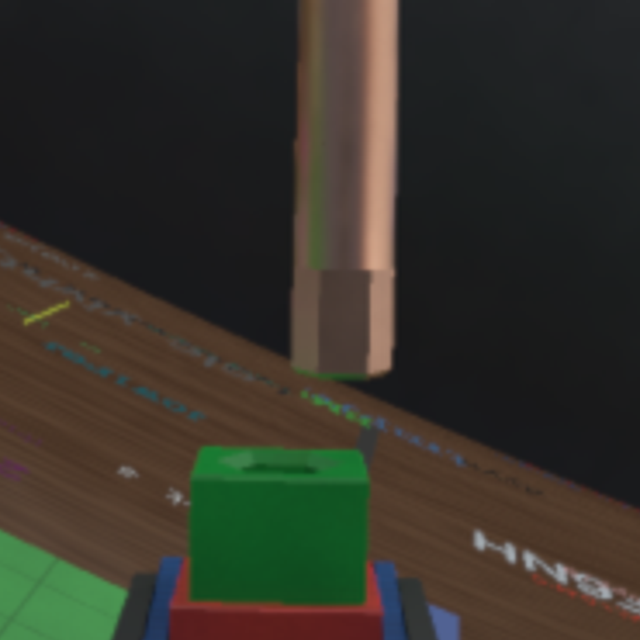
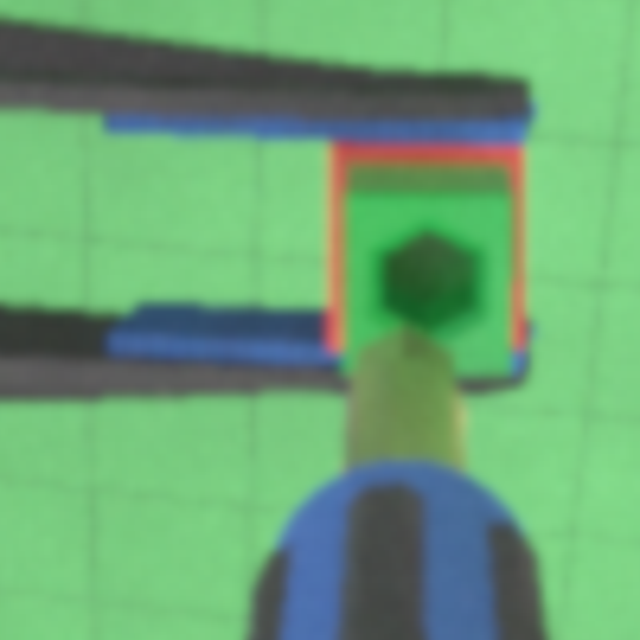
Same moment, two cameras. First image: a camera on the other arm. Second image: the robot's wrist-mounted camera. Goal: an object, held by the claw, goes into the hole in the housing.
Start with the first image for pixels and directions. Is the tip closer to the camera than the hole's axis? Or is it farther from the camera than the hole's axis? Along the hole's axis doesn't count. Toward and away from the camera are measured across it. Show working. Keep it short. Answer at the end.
The first image: tip at (341, 373), hole at (280, 461)
The second image: tip at (404, 376), hole at (428, 285)
Let g be the gap along the axis, d the offset away from the first image's camera, and s the offset to the right in the first image
s ≈ 5.5 mm
In the first image it looks 8.4 mm out along the axis: 0.98 g + 0.19 d = 8.4
In the second image it looks -2.3 mm across the axis (right is positive): 1.0 d - 0.05 s = -2.3
Solving: g = 9.0 mm, d = -2.0 mm
Answer: closer

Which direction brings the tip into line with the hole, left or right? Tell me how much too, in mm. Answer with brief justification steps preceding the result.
Tip at (341, 373), hole at (280, 461)
Gap along the axis ≈ 8.9 mm
Pushed straight in, it lands at (338, 467)
Its miss has a component of 58.5 px right
Scale that way ≈ 10.69 px/mm
Offset = 58.5 / 10.69 = 5.5 mm
Answer: left, 5.5 mm

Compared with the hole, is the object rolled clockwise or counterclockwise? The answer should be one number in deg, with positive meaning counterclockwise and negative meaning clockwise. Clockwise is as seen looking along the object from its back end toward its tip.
0
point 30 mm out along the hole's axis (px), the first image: (287, 147)
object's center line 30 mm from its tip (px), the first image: (348, 52)
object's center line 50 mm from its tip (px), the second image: (402, 599)
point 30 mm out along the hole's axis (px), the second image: (431, 388)
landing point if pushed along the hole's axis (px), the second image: (404, 345)

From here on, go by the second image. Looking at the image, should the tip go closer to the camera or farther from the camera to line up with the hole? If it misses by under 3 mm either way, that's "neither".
closer

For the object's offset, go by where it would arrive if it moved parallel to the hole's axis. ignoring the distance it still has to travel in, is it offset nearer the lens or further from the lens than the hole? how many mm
further from the lens, 5.4 mm
